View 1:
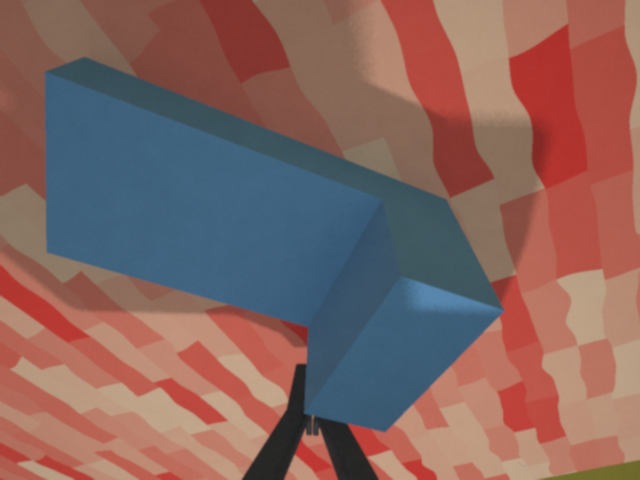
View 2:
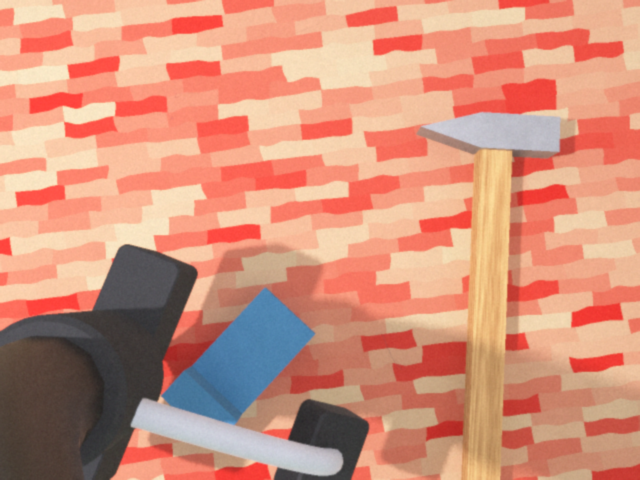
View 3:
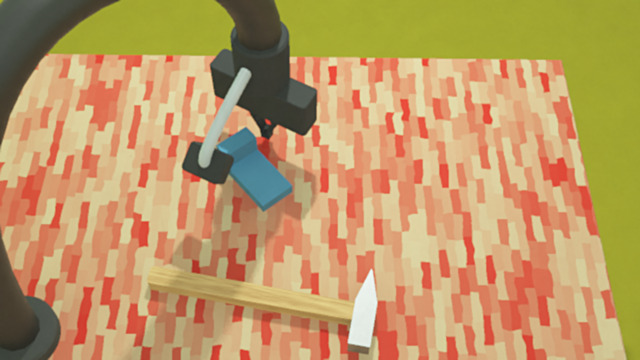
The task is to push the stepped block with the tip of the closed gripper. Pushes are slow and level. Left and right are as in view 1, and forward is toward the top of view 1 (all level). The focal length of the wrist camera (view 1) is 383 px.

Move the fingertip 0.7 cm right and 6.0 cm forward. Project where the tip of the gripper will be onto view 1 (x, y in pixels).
(337, 236)

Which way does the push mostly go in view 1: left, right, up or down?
up

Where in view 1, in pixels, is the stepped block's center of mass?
(289, 251)

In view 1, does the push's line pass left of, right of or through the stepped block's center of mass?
Right of it

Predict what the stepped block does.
It slides, and turns counterclockwise by about 35° (seen from above).

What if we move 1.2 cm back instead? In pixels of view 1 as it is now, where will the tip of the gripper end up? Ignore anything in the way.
(314, 393)
